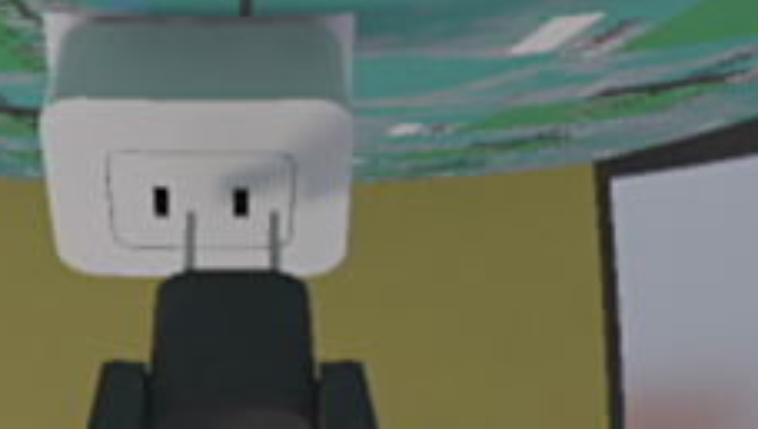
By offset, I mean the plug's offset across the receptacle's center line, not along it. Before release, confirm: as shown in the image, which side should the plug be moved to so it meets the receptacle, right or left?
Left
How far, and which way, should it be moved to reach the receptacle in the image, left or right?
5.0 mm left
